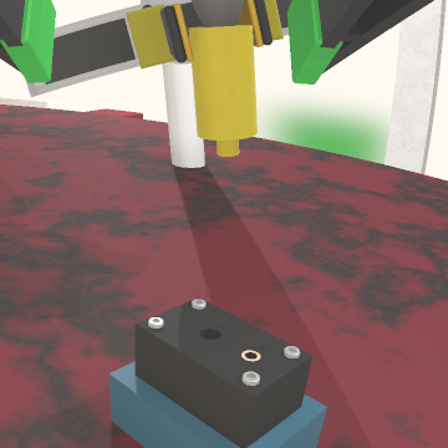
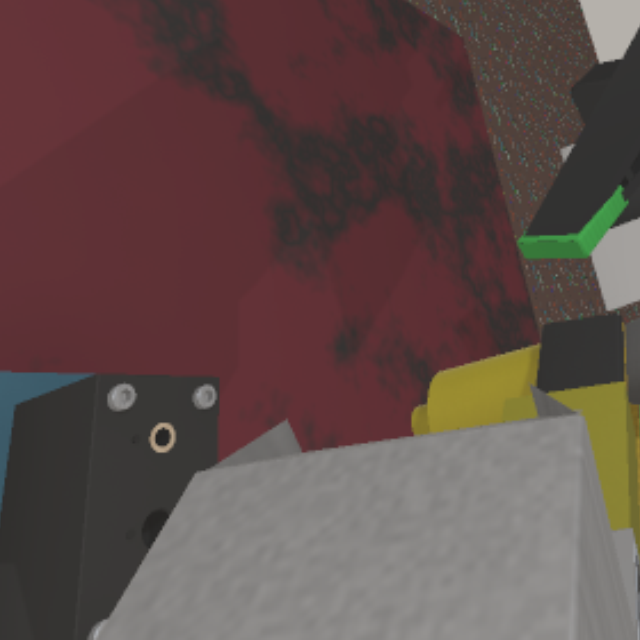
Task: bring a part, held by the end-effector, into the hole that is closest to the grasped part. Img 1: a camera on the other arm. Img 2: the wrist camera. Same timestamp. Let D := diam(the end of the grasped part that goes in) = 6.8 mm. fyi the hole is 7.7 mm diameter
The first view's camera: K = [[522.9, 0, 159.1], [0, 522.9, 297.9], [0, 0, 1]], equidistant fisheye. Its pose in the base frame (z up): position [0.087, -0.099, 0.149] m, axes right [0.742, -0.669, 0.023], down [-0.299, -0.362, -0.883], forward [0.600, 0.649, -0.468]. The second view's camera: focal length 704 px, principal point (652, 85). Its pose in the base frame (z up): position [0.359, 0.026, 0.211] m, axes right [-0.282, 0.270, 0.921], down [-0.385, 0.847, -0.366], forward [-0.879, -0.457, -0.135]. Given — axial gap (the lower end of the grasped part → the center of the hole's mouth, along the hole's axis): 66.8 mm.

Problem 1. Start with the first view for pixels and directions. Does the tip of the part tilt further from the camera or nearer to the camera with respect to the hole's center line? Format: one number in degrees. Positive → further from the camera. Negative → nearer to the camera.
+4
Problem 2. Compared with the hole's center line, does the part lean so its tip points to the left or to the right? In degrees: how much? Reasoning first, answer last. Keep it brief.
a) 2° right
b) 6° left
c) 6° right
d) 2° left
Tip at (228, 154)
30 mm back along its center line: (222, 57)
If it were straight, that would be at (233, 57)
The difference has a component of 11.2 px to the left
At about 3.42 px/mm, that's 11.2 / 3.42 = 3.3 mm
Its tail end leans asin(3.3 / 30) = 6° that way, so its tip points to the right
Final answer: c
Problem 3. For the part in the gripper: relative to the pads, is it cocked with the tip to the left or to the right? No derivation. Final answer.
left
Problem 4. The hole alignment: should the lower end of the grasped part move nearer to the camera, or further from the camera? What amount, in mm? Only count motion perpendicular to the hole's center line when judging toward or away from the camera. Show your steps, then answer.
The first view: tip at (228, 154), hole at (210, 333)
The second view: tip at (418, 423), hole at (158, 528)
Let g be the gap along the axis, d the offset away from the first view's camera, and s the offset to the right in the first view
s ≈ 1.5 mm
In the first view it looks 55.0 mm out along the axis: 0.85 g + 0.52 d = 55.0
In the second view it looks 46.9 mm out along the axis: 0.68 g - 0.61 d - 0.4 s = 46.9
Solving: g = 66.8 mm, d = -3.4 mm
Final answer: further, 3.4 mm
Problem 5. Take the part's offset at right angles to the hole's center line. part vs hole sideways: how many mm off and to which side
1.5 mm, right
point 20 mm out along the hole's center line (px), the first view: (214, 284)
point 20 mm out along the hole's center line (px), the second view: (232, 503)
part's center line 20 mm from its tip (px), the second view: (504, 399)
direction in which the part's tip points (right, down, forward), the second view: [-0.96, 0.28, 0.05]
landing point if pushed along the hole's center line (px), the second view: (166, 509)
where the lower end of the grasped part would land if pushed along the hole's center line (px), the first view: (214, 339)
